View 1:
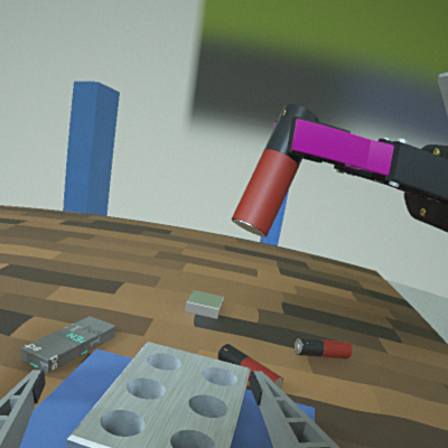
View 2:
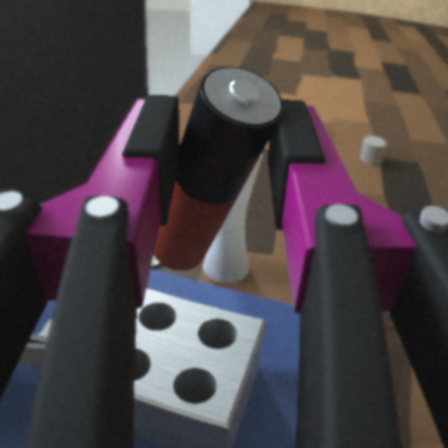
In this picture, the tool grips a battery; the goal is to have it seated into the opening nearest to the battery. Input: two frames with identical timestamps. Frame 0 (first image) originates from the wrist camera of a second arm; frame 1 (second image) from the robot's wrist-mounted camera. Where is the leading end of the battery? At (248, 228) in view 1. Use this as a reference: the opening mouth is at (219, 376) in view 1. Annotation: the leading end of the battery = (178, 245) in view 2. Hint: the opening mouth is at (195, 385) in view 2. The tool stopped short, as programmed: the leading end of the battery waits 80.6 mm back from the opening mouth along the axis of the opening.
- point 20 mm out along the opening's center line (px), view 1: (227, 342)
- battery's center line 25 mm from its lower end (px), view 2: (196, 201)
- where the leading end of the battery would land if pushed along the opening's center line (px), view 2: (185, 381)
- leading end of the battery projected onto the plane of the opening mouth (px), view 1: (217, 379)
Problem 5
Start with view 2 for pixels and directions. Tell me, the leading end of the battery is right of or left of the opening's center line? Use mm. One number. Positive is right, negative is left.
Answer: -3.9
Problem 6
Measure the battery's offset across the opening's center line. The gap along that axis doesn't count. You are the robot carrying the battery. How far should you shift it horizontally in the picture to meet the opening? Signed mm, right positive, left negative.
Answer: +3.9 mm
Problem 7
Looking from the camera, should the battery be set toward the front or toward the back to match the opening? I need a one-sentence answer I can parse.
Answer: It should be set toward the front.
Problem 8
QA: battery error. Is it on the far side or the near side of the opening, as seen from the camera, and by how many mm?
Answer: Far side, 2.5 mm
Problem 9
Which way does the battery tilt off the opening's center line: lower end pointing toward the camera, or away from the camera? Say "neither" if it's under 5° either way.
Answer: away
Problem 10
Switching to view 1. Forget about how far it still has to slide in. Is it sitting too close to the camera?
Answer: Yes
